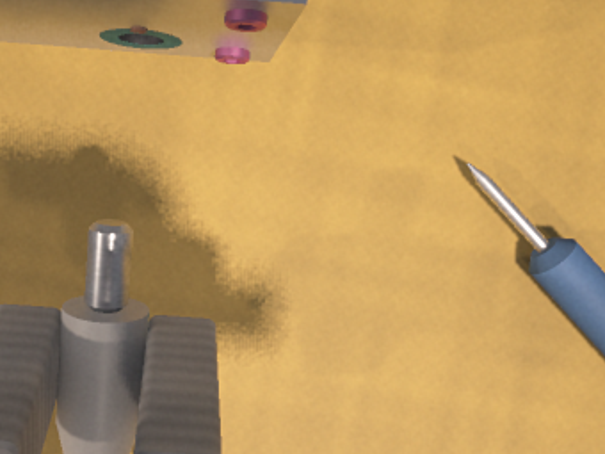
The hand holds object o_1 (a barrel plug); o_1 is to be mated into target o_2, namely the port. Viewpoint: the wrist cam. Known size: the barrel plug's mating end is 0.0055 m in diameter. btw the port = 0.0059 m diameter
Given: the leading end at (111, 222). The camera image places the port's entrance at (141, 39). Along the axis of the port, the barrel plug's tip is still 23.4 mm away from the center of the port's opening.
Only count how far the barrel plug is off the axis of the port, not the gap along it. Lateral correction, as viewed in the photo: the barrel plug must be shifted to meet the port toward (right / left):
Right

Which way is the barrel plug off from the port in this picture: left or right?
left

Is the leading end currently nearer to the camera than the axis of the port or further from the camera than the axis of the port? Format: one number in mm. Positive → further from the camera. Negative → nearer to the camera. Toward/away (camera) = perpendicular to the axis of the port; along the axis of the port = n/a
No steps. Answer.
-1.4

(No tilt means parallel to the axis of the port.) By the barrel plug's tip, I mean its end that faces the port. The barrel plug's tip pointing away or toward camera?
toward
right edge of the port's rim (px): (164, 41)
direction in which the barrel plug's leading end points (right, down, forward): [0.08, -0.99, -0.14]
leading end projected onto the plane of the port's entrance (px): (126, 35)
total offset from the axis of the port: 2.3 mm
